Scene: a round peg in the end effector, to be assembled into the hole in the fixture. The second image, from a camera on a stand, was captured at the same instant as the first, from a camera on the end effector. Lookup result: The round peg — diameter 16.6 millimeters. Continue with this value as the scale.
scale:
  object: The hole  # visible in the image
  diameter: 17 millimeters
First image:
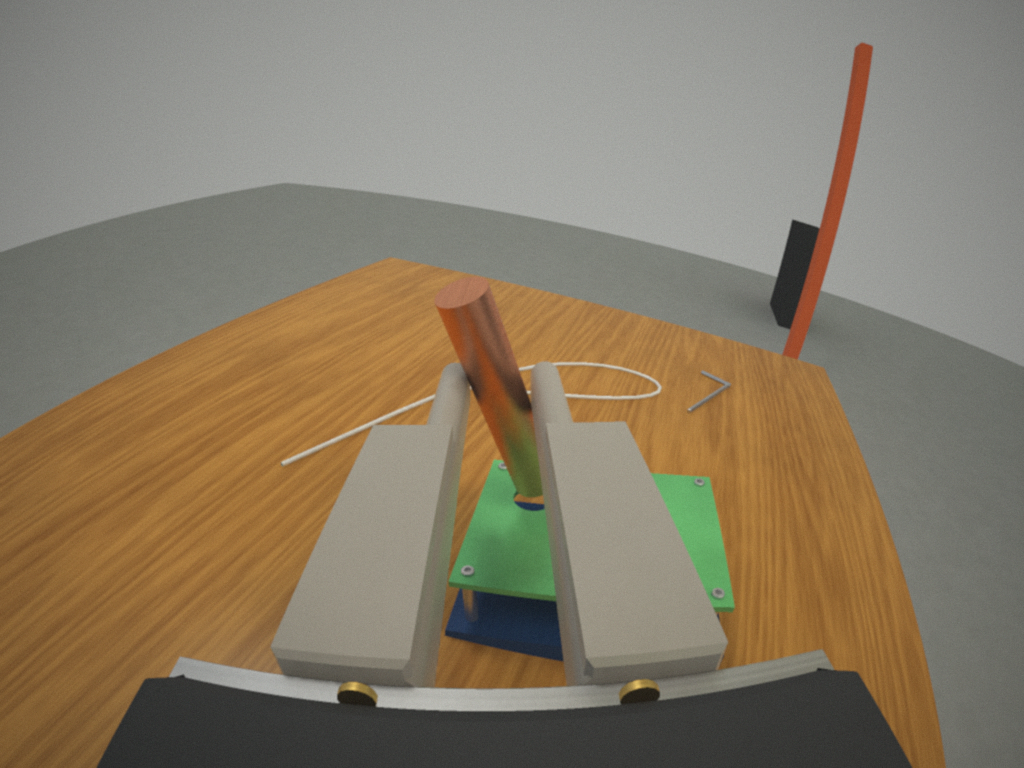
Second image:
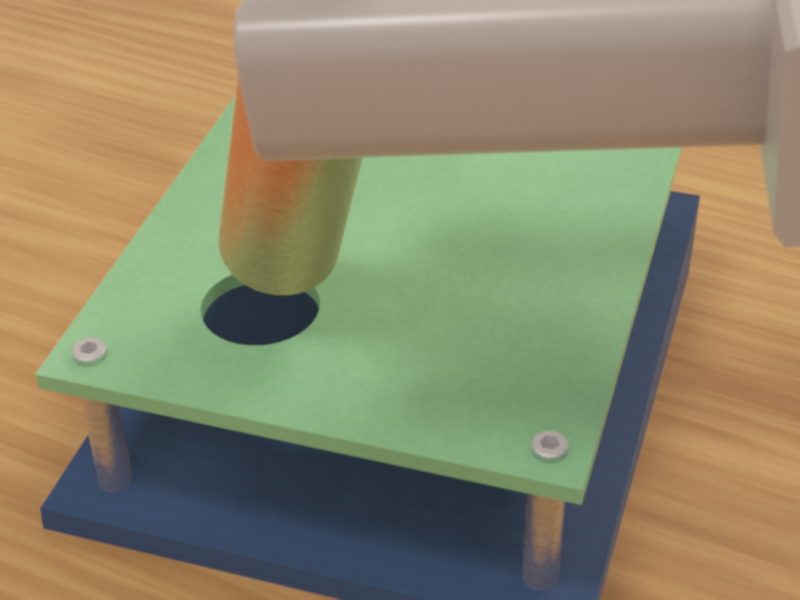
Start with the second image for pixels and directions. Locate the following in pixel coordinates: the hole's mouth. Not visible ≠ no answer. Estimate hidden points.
(260, 305)
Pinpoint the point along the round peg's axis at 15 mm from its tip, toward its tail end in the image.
(291, 178)
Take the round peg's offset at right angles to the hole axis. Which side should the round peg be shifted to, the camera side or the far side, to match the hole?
The far side, 1 mm.
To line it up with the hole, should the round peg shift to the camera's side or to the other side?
the other side
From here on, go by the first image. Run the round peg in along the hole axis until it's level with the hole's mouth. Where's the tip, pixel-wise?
(534, 502)
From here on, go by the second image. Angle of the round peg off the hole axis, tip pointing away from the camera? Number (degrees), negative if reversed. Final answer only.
19
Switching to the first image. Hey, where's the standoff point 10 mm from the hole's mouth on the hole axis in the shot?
(534, 477)
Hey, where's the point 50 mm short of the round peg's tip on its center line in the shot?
(497, 385)
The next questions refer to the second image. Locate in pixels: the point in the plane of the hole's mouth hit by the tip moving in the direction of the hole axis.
(284, 306)
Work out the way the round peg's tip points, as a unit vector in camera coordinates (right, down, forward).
[-0.17, 0.53, 0.83]
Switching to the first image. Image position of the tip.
(535, 480)
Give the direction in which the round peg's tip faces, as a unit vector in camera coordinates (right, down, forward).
[0.27, 0.74, 0.61]
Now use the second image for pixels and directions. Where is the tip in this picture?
(279, 243)
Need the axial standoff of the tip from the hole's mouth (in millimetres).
11 mm
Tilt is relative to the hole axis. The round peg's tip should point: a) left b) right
b
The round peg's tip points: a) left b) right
a
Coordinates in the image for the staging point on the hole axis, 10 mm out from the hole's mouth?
(254, 250)
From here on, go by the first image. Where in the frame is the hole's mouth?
(534, 497)
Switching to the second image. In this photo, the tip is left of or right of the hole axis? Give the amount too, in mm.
right, 3 mm
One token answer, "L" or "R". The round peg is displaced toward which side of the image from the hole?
R
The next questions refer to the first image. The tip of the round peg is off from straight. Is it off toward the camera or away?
away
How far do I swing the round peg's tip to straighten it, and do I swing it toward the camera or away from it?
14°, toward the camera
